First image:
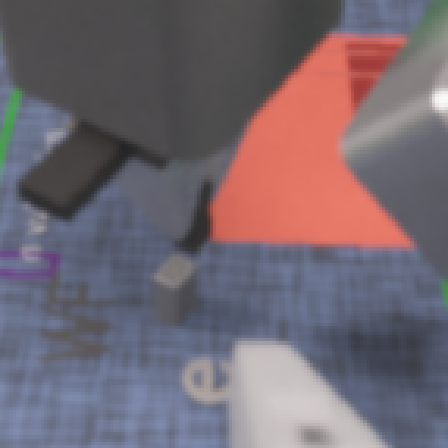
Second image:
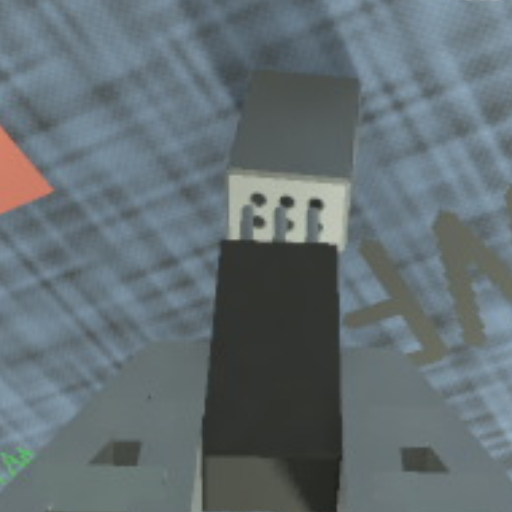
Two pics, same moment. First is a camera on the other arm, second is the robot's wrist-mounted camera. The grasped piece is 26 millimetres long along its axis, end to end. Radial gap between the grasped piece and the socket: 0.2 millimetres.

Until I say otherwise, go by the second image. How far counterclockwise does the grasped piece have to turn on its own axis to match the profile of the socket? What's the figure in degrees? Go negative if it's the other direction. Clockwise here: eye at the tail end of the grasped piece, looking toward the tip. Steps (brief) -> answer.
Across its tip, its midline runs from [243, 222] to [316, 225]
Matched to the socket, that would run from [243, 222] to [316, 225]
So it's rolled about 0°
So: 0
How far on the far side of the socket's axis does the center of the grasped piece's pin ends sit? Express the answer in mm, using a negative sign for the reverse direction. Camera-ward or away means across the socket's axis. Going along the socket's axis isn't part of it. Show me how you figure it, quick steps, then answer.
The second image: tip at [280, 223], socket at [286, 213]
The first image: tip at [194, 255], socket at [175, 269]
Let g be the gap along the axis, d the offset away from the second image's camera, and s the offset to the right in the second image
s ≈ -0.4 mm
In the second image it looks 0.9 mm out along the axis: 0.62 g + 0.78 d = 0.9
In the first image it looks 4.9 mm across the axis (right is positive): -0.76 d - 0.66 s = 4.9
Solving: g = 9.1 mm, d = -6.1 mm
So: -6.1
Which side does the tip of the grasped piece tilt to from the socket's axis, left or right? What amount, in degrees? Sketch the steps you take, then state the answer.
Tip at [280, 223]
20 mm back along its center line: [273, 411]
If it were straight, that would be at [245, 410]
The difference has a component of 27.6 px right
At about 15.09 px/mm, that's 27.6 / 15.09 = 1.8 mm
Its tail end leans asin(1.8 / 20) = 5° that way, so its tip points left
So: Left, 5°
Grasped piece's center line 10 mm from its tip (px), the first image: [193, 230]
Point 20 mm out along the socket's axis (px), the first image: [175, 215]
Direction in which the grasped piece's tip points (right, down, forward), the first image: [0.04, 0.63, 0.77]
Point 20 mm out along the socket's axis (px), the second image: [256, 376]
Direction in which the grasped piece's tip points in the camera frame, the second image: [-0.04, -0.65, 0.76]
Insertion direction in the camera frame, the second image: [0.05, -0.65, 0.76]
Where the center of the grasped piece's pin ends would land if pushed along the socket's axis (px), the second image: [292, 157]
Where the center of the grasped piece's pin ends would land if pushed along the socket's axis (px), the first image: [194, 279]
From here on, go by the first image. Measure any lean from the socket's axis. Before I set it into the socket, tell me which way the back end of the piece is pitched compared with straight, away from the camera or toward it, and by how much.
Toward the camera by 5°
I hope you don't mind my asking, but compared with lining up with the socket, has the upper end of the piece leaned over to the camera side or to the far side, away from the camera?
Camera side
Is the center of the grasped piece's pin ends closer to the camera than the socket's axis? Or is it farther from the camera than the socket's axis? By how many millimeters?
Closer, 3.7 mm
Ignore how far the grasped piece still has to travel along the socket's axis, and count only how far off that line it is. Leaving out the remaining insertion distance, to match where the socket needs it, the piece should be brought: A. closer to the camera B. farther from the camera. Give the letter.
B
